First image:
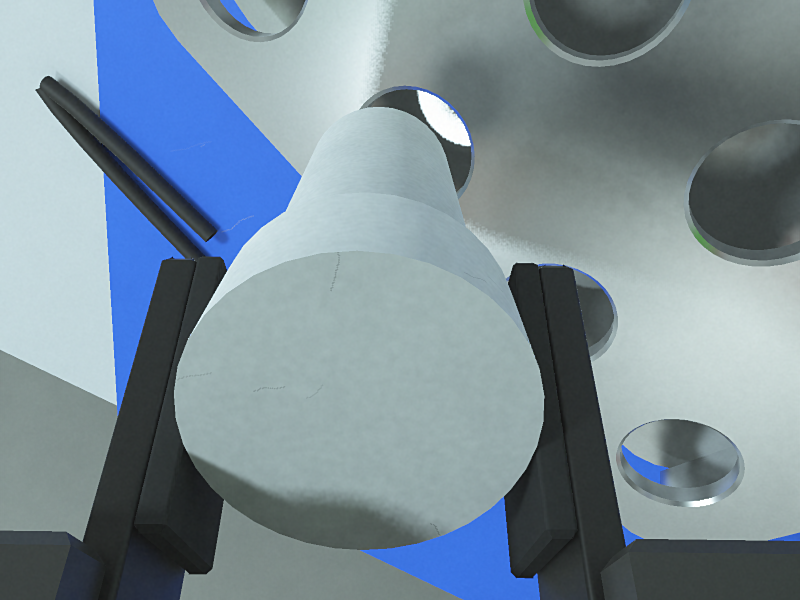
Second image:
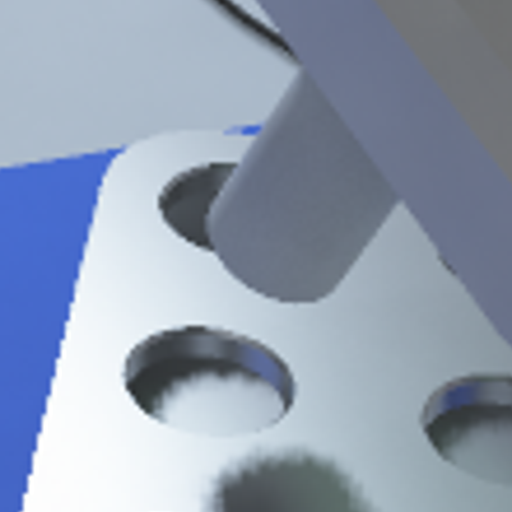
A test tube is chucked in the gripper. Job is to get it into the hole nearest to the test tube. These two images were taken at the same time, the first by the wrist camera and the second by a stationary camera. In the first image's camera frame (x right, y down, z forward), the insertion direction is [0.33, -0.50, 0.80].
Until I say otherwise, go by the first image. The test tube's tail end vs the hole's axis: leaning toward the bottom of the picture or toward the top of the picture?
up
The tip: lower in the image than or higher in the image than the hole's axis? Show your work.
Tip at [379, 176], hole at [409, 154]
Gap along the axis ≈ 25.6 mm
Pushed straight in, it lands at [427, 130]
Its miss has a component of 26.2 px toward the top of the picture
Scale that way ≈ 5.03 px/mm
Offset = 26.2 / 5.03 = 5.2 mm
Final answer: higher
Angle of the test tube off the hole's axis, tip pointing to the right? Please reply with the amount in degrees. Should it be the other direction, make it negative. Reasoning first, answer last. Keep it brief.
Tip at [379, 176]
50 mm back along its center line: [366, 336]
If it were straight, that would be at [191, 357]
The difference has a component of 167.2 px to the right
At about 9.9 px/mm, that's 167.2 / 9.9 = 16.9 mm
Its tail end leans asin(16.9 / 50) = 20° that way, so its tip points to the left
Final answer: -20
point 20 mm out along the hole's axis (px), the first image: [372, 191]
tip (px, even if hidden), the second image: [273, 247]
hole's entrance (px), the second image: [208, 380]
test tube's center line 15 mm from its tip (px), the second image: [316, 183]
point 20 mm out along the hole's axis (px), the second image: [225, 275]
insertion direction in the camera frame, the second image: [-0.06, 0.77, 0.63]
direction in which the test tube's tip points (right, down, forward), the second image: [-0.31, 0.57, 0.76]
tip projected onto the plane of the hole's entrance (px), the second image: [250, 382]
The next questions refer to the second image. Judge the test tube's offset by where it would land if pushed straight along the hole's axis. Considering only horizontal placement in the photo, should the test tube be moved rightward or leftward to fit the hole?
It should be moved leftward.
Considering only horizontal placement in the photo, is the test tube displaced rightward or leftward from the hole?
It's displaced rightward.
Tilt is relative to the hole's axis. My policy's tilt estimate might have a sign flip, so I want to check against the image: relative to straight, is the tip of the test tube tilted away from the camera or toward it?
The tip is tilted away from the camera.
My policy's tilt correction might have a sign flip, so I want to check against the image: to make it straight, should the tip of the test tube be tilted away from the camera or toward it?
The tip should be tilted toward the camera.
